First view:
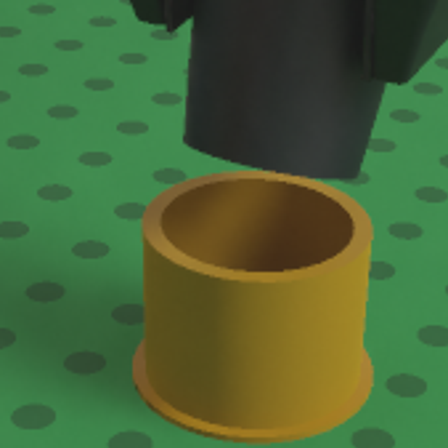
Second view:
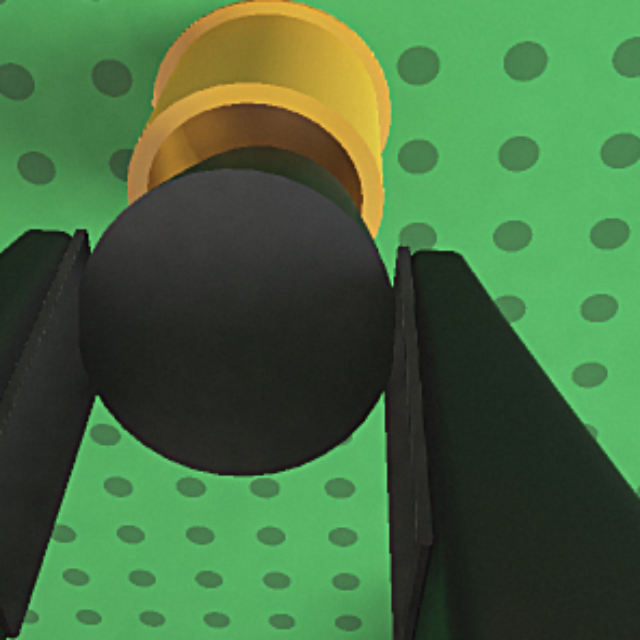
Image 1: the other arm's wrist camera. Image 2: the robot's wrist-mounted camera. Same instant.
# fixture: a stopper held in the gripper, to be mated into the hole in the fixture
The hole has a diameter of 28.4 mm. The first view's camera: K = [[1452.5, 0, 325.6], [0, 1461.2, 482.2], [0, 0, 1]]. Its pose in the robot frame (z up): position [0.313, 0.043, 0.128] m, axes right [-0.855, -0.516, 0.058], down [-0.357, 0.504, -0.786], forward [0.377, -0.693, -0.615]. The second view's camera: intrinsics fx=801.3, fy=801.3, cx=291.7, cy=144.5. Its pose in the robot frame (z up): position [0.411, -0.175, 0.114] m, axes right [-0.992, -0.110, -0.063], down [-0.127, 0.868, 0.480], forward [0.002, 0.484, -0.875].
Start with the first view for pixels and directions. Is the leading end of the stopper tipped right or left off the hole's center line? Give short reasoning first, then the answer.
Leading end at [271, 157]
20 mm back along its center line: [298, 11]
If it were straight, that would be at [276, 18]
The difference has a component of 22.2 px right
At about 7.42 px/mm, that's 22.2 / 7.42 = 3.0 mm
Its back end leans asin(3.0 / 20) = 9° that way, so its leading end points left
Answer: left

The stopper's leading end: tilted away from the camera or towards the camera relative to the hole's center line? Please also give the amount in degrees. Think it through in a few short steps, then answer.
If it were straight, the stopper would be seen about 64° from end-on
It's seen about 82° from end-on
Its back end leans 82 - 64 = 18° away from the camera, so its leading end points towards the camera
Answer: towards, 18°

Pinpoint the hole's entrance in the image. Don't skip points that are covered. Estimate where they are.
[257, 223]

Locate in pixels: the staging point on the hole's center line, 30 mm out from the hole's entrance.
[264, 20]

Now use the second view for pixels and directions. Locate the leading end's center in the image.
[260, 250]

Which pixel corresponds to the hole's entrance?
[254, 200]

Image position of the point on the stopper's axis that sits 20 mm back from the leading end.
[240, 312]

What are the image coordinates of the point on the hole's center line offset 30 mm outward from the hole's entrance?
[222, 365]

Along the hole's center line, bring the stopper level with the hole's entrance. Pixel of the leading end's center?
[268, 201]

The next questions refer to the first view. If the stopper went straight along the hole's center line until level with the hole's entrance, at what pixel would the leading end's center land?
[268, 226]

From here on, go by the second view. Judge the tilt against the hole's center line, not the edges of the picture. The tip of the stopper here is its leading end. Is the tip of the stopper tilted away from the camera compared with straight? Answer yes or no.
yes

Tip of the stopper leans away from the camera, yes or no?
Yes
